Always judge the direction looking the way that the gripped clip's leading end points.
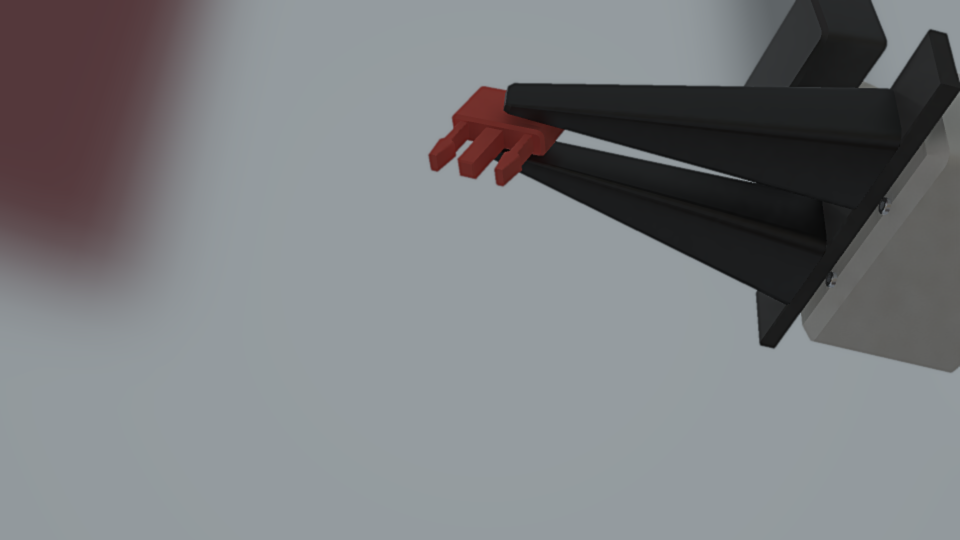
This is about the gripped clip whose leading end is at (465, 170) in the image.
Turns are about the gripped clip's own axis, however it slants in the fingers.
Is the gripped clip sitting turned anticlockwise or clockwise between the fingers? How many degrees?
clockwise, 23°

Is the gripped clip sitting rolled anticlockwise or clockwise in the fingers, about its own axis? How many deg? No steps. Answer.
clockwise, 23°
